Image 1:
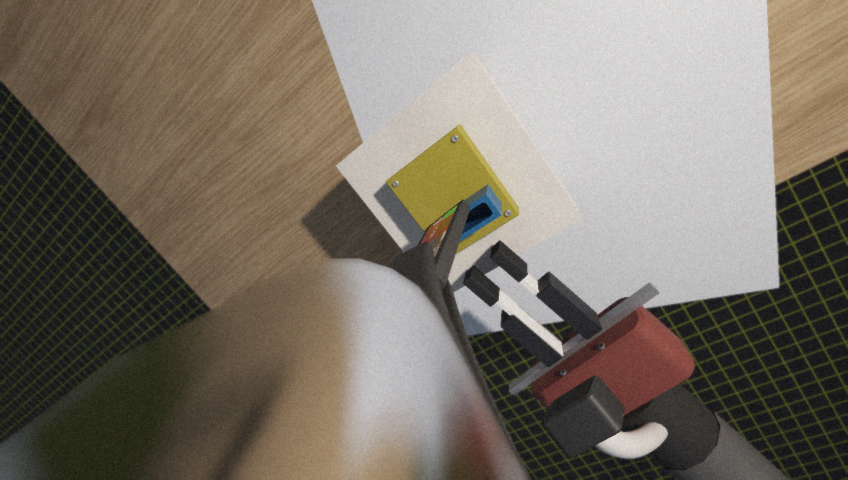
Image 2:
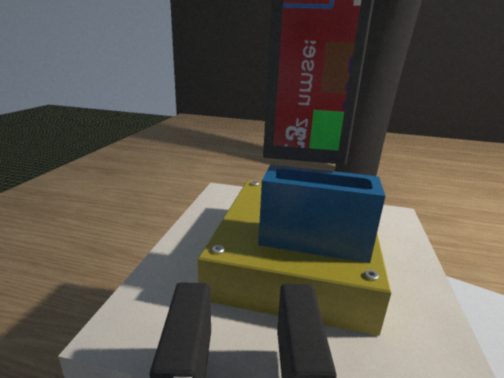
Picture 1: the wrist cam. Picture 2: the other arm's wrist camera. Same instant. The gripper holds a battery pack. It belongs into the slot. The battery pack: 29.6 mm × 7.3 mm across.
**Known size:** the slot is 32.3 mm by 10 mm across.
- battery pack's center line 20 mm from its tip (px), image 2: (310, 102)
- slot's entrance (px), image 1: (467, 221)

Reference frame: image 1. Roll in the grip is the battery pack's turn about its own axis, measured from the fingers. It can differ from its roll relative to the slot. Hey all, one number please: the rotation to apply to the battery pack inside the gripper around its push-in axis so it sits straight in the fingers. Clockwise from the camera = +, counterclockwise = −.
15°

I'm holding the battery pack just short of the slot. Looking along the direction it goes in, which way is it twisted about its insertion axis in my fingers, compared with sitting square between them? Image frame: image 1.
Counterclockwise
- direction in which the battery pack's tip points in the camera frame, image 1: [0.20, -0.36, 0.91]
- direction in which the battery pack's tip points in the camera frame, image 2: [-0.04, 0.91, 0.41]
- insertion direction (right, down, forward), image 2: [-0.04, 0.91, 0.41]
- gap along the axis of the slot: 3.4 mm
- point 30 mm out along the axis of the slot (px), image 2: (335, 86)
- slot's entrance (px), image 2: (322, 178)
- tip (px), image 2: (304, 158)
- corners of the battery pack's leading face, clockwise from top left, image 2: (264, 151), (344, 158), (346, 165), (262, 157)
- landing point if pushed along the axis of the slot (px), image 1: (449, 216)
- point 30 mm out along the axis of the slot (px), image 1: (462, 239)

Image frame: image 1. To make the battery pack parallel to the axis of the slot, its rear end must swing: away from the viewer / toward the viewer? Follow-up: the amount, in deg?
0 degrees

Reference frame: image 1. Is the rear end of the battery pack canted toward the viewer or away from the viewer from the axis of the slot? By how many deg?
0 degrees
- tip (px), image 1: (448, 217)

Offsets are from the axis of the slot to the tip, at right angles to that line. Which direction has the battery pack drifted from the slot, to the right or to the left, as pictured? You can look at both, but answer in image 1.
It has drifted to the left.

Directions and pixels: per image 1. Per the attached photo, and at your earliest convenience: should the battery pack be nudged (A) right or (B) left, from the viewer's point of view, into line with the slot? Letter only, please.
A

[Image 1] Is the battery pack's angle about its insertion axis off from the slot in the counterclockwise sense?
Yes.

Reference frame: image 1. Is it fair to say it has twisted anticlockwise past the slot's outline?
Yes

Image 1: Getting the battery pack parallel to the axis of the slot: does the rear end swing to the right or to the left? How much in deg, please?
0 degrees
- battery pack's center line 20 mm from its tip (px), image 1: (443, 228)
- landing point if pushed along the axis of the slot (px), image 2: (303, 166)
